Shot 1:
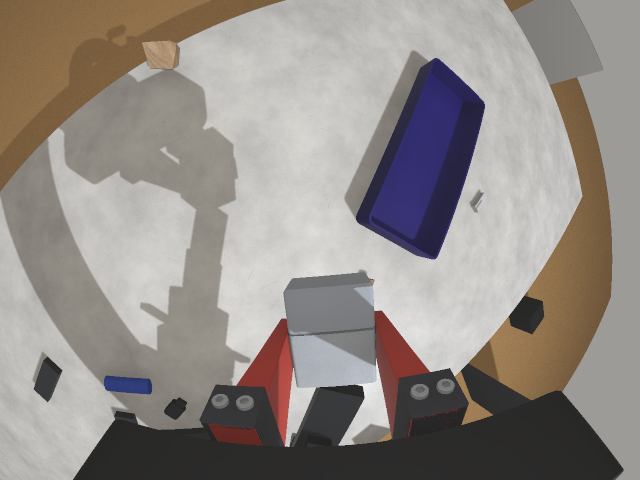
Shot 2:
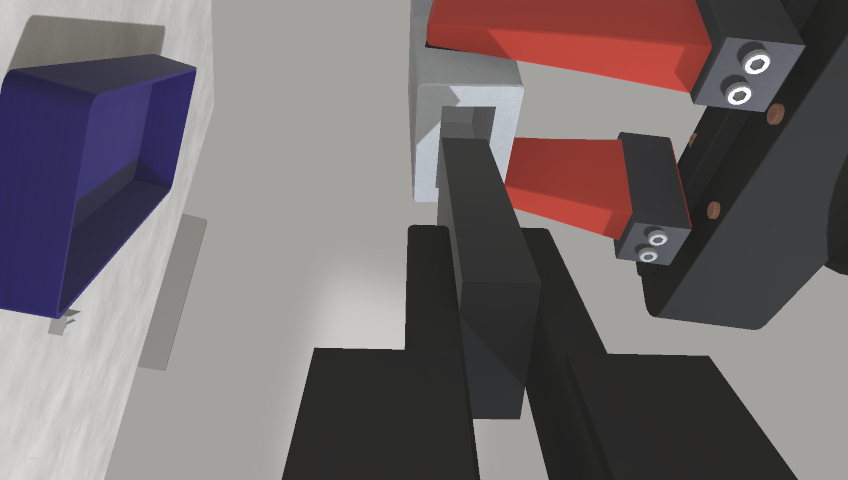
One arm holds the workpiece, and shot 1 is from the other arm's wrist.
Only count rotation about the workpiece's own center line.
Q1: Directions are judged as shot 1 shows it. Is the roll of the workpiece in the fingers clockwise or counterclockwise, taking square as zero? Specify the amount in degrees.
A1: 0 degrees

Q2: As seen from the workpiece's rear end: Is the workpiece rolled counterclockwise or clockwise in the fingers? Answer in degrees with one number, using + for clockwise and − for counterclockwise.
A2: 0
